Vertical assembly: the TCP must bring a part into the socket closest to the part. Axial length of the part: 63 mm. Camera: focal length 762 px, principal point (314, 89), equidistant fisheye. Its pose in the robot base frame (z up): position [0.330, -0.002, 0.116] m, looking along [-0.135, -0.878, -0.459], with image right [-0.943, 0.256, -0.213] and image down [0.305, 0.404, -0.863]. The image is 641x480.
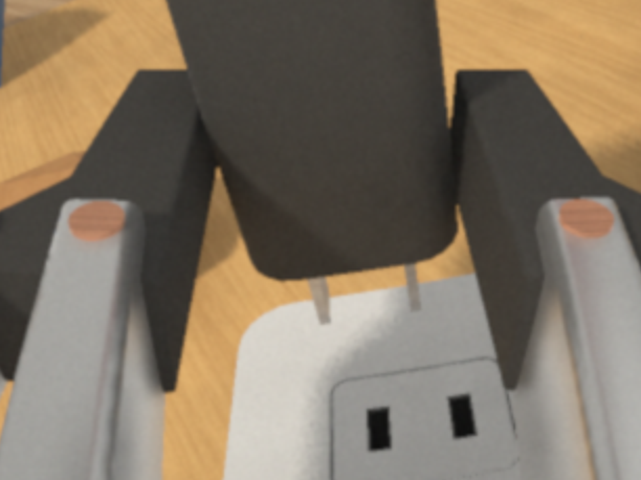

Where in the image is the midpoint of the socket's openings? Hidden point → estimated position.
(420, 422)
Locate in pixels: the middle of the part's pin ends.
(369, 302)
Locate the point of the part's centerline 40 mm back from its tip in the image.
(319, 63)
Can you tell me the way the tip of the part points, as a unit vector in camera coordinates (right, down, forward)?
[0.18, 0.82, 0.54]
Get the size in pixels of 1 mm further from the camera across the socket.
5.2
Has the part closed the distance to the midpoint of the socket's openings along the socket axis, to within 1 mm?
No
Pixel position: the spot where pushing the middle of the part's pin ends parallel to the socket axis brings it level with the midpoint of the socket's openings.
(390, 388)
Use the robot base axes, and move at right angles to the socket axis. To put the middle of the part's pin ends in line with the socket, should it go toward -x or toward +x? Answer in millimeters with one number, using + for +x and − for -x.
-1.9
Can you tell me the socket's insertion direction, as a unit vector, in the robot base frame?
[0.00, 0.00, -1.00]
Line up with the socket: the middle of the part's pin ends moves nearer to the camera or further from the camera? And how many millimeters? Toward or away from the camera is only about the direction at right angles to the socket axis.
Nearer, 8.0 mm
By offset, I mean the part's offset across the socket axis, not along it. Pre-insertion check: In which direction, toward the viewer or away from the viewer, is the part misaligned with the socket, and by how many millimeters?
Away from the viewer, 8.0 mm
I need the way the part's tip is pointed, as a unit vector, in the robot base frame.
[0.01, -0.09, -1.00]
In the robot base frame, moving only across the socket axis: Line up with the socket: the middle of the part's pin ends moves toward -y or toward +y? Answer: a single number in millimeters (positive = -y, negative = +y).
-8.5
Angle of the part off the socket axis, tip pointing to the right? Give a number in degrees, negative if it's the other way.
-1
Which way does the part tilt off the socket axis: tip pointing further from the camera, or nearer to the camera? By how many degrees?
Further, 5 deg
